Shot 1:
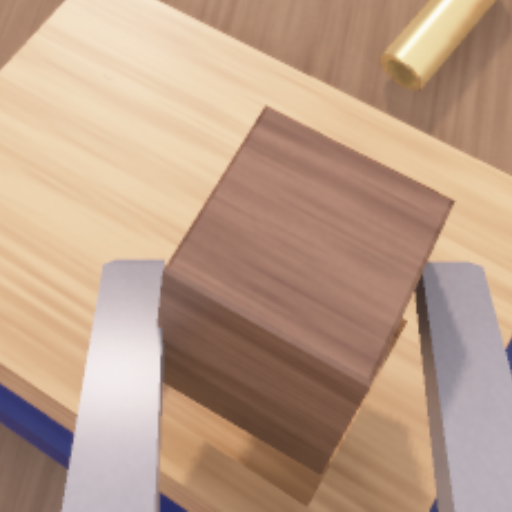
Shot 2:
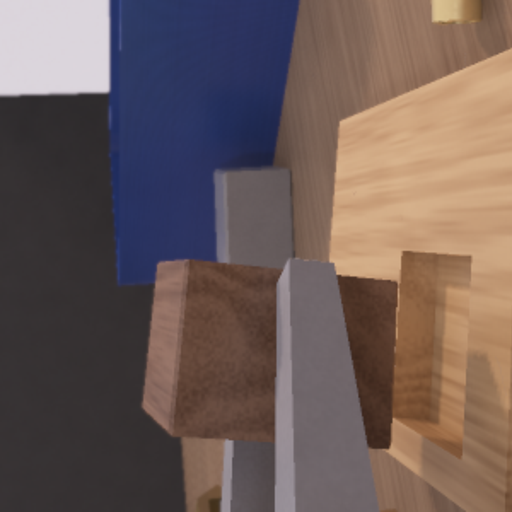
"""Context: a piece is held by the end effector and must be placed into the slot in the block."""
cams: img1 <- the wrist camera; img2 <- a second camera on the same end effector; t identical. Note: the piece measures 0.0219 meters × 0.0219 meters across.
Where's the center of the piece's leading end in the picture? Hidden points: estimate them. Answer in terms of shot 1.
x=276, y=344
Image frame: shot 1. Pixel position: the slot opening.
x=266, y=352
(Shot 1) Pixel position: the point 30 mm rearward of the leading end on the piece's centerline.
x=314, y=233
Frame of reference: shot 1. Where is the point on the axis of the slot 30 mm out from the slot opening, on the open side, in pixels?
x=276, y=242
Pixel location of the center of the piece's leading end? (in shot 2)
x=363, y=356
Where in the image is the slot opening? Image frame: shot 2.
x=428, y=343
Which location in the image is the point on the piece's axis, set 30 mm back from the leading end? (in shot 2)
x=163, y=339
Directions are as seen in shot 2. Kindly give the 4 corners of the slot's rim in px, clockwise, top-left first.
x=401, y=250, x=471, y=255, x=461, y=460, x=391, y=416
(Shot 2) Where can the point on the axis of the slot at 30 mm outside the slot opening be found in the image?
x=234, y=326
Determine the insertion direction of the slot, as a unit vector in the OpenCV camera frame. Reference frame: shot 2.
[0.99, 0.12, 0.12]
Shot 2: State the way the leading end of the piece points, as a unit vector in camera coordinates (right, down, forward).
[0.97, 0.14, 0.21]
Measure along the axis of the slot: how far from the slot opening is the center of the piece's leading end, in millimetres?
11 mm
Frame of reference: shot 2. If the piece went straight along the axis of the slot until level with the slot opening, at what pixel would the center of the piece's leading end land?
x=433, y=362
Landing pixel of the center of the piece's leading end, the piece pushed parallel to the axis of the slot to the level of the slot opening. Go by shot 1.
x=272, y=378
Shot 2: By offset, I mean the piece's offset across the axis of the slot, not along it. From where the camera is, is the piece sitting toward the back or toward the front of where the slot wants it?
front
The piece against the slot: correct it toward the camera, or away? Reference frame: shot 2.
away
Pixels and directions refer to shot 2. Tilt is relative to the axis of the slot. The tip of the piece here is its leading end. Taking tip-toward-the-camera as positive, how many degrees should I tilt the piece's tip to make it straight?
5 degrees
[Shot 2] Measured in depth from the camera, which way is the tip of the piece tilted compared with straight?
Away from the camera
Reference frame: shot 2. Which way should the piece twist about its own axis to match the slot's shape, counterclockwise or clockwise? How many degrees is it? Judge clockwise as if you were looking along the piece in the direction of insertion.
clockwise, 4°
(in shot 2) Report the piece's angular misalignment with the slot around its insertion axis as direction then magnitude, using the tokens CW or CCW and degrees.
CCW 4
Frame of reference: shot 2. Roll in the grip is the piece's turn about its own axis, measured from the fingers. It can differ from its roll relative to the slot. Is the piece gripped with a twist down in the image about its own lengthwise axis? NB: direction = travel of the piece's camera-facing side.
yes
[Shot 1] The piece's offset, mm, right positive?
1 mm
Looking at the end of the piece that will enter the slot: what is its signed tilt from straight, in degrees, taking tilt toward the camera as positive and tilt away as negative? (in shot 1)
-2°
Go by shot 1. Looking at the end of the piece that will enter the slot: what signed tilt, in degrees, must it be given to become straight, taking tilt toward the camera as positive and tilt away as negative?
2°
